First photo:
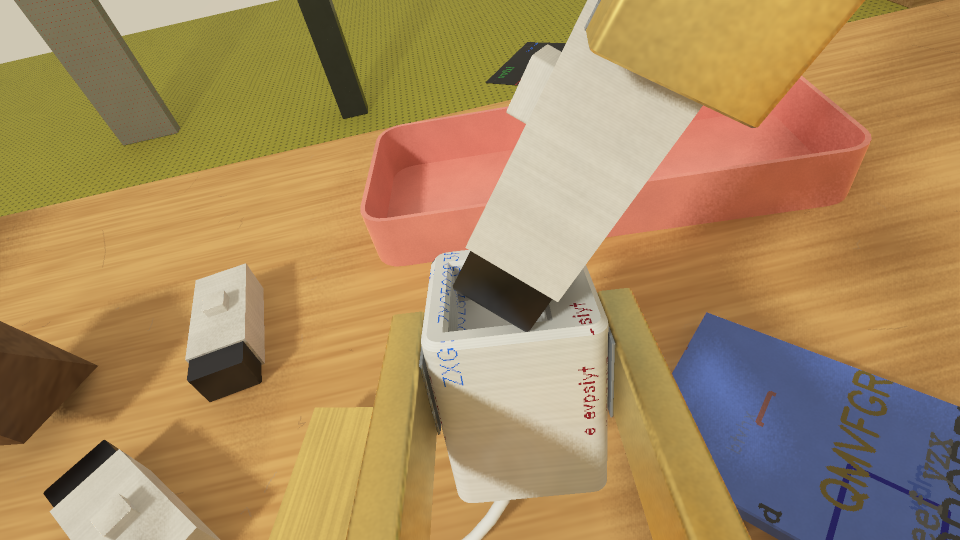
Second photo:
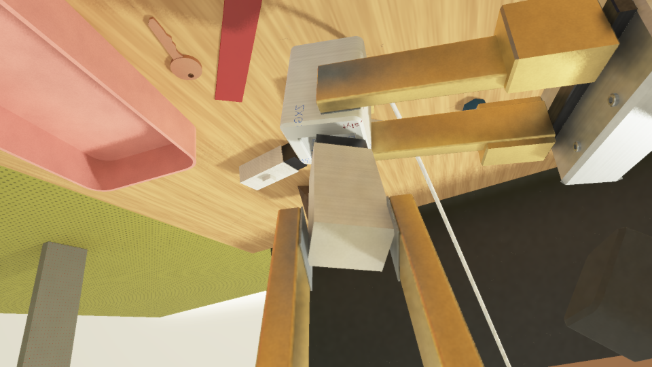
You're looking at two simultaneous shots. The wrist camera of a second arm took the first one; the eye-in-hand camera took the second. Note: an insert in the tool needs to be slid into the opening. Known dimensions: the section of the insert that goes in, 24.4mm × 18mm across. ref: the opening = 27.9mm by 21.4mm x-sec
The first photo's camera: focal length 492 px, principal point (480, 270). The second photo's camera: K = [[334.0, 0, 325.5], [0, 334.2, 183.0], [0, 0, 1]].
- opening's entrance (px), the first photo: (494, 287)
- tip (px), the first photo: (507, 279)
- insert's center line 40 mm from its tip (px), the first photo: (601, 124)
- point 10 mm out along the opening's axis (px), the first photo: (489, 250)
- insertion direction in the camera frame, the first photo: [0.13, 0.85, 0.51]
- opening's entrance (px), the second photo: (331, 148)
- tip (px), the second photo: (338, 151)
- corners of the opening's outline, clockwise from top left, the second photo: (299, 139), (353, 134), (360, 156), (311, 160)
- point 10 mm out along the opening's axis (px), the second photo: (330, 164)
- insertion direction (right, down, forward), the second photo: [0.06, -0.90, 0.43]
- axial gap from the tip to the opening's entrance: 0.0047 m
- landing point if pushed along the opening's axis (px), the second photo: (338, 144)
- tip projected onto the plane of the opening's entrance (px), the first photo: (509, 296)

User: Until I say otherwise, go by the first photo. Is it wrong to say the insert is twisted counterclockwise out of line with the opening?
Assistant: Yes

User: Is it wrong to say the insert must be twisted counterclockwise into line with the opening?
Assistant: No

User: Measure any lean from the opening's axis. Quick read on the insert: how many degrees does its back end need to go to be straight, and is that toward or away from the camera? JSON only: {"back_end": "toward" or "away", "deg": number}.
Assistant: {"back_end": "away", "deg": 14}

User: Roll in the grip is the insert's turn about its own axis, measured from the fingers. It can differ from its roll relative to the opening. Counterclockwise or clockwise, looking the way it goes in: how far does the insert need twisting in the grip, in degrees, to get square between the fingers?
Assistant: counterclockwise, 16 degrees

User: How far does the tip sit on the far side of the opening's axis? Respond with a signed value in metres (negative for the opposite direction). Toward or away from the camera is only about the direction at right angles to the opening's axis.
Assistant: -0.0047

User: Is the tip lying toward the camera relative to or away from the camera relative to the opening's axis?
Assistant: toward

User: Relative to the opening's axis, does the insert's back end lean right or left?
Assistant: right

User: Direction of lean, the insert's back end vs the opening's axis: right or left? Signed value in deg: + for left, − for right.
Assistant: -28
